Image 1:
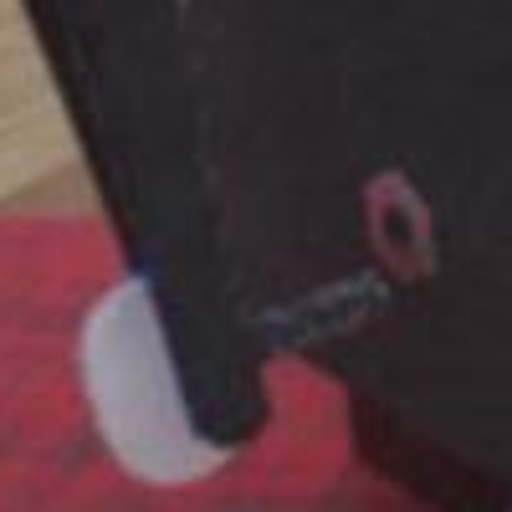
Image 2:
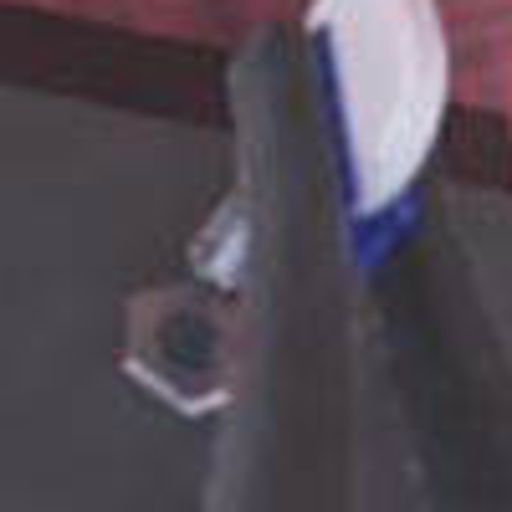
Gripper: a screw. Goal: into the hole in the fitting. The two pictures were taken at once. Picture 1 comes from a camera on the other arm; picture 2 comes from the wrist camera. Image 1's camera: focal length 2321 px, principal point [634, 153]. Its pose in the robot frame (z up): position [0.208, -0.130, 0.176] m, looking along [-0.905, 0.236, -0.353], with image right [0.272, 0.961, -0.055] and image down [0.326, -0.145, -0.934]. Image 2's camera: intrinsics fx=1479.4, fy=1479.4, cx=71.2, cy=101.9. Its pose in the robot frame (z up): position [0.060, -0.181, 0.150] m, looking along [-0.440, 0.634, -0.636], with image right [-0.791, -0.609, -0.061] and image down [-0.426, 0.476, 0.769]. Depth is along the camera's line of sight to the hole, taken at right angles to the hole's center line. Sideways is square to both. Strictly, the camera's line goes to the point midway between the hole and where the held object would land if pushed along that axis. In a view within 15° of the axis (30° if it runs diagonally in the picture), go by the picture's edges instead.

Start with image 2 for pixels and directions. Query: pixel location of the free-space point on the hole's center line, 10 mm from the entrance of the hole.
[230, 279]

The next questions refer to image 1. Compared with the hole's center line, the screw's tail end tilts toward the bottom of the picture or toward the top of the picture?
down

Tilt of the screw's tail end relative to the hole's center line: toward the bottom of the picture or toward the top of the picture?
down

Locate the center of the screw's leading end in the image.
[379, 291]

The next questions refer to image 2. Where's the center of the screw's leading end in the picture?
[215, 263]

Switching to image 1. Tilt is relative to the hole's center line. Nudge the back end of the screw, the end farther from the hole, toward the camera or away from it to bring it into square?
Toward the camera

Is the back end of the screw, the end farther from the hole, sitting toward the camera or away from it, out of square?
Away from it

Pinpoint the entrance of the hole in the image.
[397, 229]

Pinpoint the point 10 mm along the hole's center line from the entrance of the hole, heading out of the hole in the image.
[313, 257]

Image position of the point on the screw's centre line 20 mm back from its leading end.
[200, 366]

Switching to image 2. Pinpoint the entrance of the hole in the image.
[191, 340]

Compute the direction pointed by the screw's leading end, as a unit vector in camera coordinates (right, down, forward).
[-0.42, 0.67, 0.61]

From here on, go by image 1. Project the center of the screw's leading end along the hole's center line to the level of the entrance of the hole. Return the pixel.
[395, 285]

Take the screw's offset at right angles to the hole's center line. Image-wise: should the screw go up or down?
Up

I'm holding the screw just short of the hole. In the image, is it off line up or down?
down

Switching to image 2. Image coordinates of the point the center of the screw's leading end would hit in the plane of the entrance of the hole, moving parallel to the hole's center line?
[207, 275]

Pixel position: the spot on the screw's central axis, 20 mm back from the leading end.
[336, 109]

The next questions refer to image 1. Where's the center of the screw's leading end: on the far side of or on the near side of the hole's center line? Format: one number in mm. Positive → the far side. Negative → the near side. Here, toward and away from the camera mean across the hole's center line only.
4

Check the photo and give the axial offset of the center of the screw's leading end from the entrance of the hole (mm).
2

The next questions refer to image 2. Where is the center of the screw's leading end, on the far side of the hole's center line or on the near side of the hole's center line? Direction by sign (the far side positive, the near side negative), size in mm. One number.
7

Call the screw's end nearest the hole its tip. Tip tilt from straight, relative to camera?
12° toward the camera.

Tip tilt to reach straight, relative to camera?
12° away from the camera.
